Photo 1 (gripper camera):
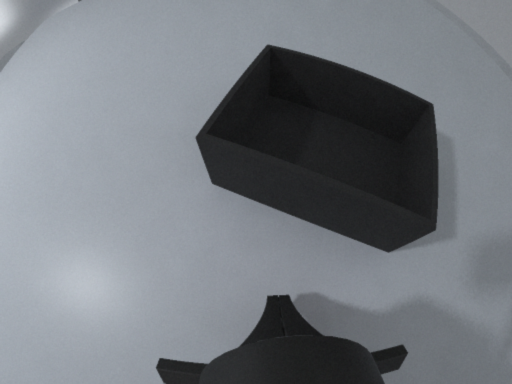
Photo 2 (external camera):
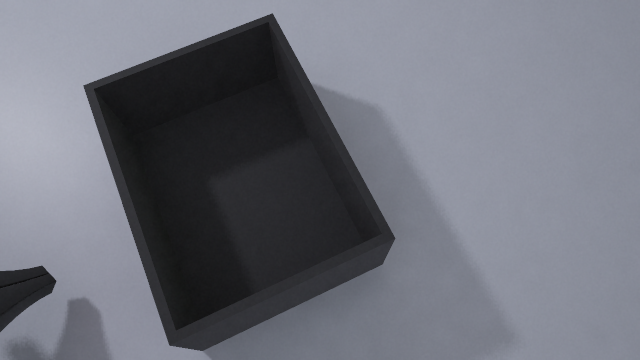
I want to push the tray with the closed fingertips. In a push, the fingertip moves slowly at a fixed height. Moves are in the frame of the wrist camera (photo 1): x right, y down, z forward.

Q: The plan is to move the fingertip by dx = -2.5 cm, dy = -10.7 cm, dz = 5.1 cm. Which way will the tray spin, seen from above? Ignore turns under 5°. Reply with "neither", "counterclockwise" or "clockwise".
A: clockwise

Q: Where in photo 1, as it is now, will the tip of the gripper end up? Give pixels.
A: (237, 118)

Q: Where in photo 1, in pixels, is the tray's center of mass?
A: (328, 144)

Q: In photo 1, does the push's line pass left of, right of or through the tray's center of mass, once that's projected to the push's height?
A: Left of it

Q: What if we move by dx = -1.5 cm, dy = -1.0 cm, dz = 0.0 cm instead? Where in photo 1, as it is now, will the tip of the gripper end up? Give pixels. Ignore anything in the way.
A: (248, 283)
